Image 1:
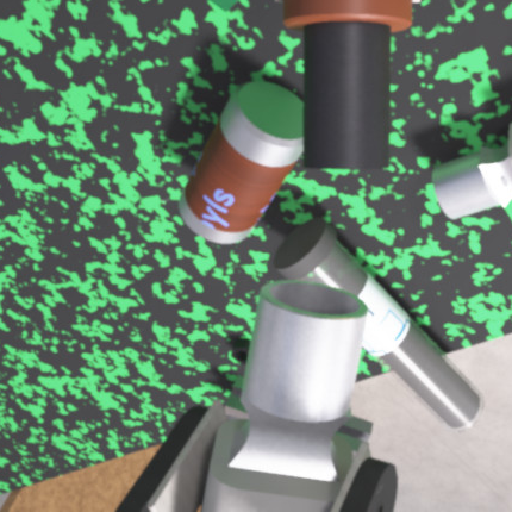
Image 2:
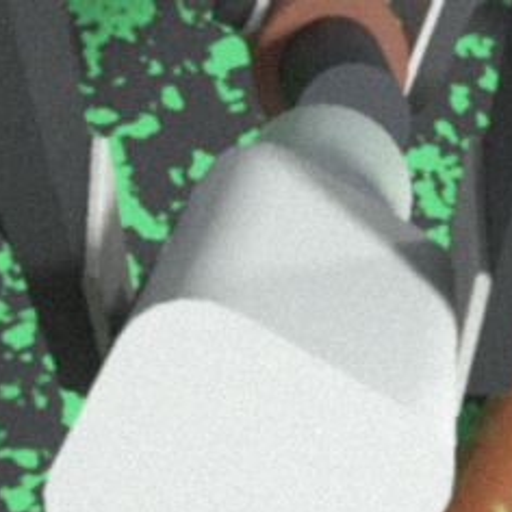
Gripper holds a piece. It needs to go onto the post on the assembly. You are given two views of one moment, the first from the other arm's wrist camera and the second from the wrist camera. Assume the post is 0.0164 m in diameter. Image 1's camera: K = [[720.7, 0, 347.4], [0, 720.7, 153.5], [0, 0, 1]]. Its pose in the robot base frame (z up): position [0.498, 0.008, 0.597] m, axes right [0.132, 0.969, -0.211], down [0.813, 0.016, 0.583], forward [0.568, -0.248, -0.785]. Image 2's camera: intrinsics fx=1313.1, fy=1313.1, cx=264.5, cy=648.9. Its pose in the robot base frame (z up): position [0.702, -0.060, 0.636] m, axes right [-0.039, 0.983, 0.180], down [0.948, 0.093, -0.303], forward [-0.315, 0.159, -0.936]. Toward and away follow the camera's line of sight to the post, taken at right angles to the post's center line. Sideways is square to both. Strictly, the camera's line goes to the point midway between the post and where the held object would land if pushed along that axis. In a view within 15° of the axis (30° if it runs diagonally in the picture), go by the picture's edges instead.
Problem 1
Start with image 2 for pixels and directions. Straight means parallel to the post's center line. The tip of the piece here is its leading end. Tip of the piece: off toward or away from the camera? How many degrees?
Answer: Away, 5°
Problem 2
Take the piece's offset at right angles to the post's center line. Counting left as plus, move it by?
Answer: -6 mm
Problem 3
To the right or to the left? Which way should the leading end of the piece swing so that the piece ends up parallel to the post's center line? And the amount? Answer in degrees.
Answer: left, 10°
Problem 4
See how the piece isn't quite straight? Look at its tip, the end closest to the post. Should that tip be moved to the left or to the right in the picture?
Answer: Left
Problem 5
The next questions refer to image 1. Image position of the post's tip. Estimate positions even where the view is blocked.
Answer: (346,166)
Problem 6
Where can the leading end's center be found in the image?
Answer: (315,298)
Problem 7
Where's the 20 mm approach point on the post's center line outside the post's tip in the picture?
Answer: (345,271)
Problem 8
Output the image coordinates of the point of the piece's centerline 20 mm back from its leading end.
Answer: (296,394)
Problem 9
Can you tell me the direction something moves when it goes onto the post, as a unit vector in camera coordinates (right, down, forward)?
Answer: [0.01, -1.00, -0.04]
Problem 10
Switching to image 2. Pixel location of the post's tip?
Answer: (351,126)
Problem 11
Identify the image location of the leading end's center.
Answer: (322,196)
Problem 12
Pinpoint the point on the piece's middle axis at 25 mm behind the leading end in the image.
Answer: (301,274)
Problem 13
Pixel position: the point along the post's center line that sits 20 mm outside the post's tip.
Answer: (370,176)
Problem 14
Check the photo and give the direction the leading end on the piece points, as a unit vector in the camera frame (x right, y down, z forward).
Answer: [0.12, -0.61, 0.79]
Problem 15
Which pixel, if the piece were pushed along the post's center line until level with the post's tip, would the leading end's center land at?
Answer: (303,129)
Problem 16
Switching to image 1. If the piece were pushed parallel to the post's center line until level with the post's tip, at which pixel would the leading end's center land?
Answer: (315,165)
